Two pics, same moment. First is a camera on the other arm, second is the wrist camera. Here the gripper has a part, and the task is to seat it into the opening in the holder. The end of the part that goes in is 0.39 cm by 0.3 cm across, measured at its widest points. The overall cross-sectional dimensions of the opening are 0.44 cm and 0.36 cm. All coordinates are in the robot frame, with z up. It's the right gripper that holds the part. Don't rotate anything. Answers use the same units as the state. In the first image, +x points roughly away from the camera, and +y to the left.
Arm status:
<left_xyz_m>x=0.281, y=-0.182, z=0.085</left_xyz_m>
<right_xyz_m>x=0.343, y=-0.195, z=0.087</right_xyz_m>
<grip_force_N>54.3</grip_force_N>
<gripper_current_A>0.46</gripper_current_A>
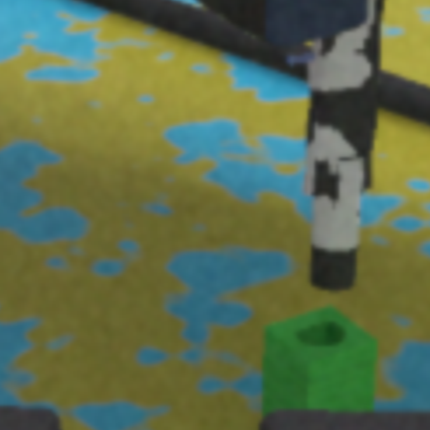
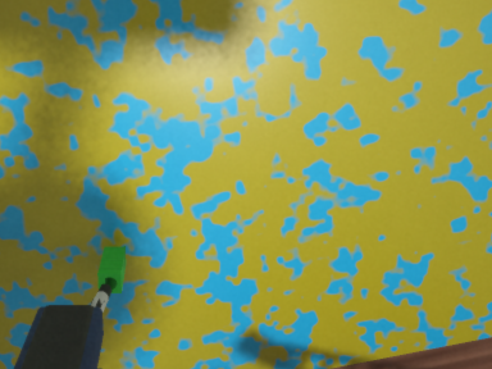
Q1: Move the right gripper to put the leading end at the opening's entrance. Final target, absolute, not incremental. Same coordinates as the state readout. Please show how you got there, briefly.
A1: Now at x=0.343, y=-0.195, z=0.087
Move by x=-0.001, y=0.001, z=-0.004
x: 0.343 - 0.001 = 0.342
y: -0.195 + 0.001 = -0.194
z: 0.087 - 0.004 = 0.083
Answer: x=0.342, y=-0.194, z=0.083
